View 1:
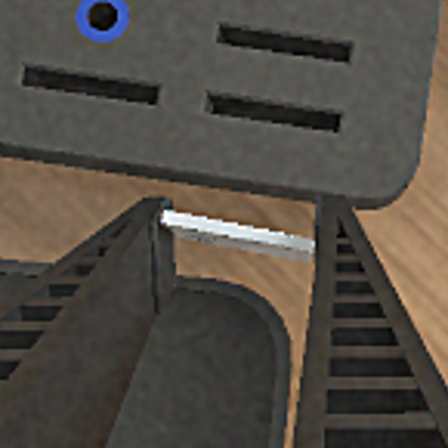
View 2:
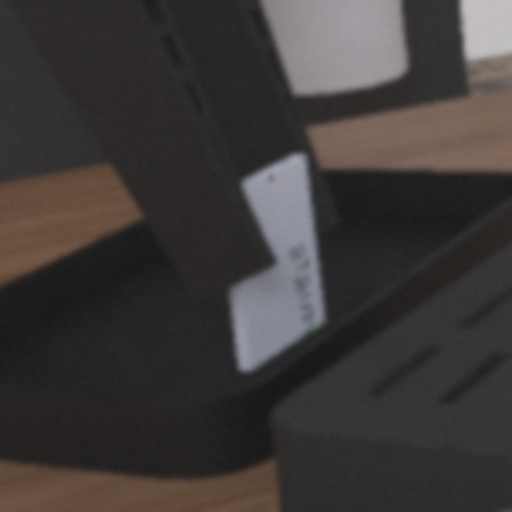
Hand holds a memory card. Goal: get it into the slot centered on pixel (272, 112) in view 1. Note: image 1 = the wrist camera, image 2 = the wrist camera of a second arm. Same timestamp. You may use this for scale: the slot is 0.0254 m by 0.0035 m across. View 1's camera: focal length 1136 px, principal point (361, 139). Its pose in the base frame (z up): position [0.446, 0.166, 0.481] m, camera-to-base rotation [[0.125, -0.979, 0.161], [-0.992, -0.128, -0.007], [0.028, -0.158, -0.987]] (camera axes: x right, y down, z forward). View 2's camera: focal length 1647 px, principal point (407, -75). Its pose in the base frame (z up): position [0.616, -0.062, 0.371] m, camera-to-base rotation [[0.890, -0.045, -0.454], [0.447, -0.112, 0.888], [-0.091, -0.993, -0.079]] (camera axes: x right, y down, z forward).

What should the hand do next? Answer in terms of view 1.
Tilt the memory card's rear end 2° to the left, pivoting on its lower end. Roll it 2° anticlockwise, as seen from its rear end. Move the memory card 4 mm to the right and 25 mm toward the top of the picture. Then slide it straight in.
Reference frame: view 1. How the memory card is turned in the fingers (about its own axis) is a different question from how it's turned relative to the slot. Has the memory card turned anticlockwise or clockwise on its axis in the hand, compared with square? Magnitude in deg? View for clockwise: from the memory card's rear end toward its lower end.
11° clockwise
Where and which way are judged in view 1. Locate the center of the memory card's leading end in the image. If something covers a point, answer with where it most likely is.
(245, 244)
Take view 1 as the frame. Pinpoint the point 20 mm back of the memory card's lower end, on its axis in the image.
(241, 237)
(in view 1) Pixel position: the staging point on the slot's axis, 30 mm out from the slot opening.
(263, 78)
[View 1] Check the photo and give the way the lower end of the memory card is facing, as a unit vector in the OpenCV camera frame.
[-0.07, 0.15, 0.99]
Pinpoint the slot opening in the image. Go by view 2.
(404, 367)
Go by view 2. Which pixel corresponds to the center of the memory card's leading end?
(283, 345)
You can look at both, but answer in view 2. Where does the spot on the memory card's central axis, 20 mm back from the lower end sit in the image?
(270, 238)
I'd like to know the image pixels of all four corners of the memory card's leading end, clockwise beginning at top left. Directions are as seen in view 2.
(240, 370), (315, 320), (324, 321), (249, 371)
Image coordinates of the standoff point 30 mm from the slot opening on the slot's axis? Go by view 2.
(388, 197)
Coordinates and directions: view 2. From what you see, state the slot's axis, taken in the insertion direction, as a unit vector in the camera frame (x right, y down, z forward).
[0.09, 0.99, 0.08]
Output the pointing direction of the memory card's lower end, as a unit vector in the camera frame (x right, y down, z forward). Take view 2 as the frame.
[0.11, 0.99, 0.12]
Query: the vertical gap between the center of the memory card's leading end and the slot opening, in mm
2
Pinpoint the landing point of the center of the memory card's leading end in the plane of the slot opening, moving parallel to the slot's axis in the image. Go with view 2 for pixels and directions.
(284, 354)
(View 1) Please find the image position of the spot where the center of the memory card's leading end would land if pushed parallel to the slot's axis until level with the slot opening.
(246, 245)
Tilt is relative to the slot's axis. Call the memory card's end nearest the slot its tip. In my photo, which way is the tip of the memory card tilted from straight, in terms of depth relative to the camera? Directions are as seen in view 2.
Away from the camera
